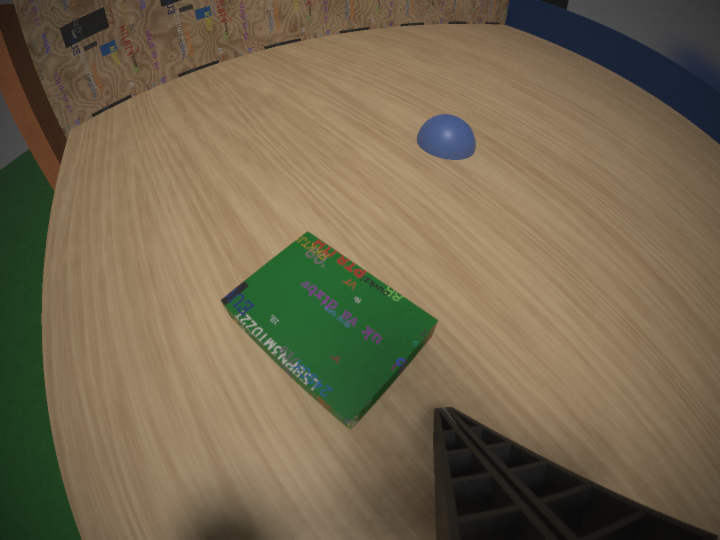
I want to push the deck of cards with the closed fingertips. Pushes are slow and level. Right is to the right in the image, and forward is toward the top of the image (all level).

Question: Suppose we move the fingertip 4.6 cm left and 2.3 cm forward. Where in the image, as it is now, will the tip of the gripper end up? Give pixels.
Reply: (336, 377)

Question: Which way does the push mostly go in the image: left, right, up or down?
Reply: left

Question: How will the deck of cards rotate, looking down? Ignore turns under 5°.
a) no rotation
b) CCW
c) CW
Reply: c

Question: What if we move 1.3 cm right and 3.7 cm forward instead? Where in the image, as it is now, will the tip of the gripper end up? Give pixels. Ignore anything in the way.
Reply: (460, 347)
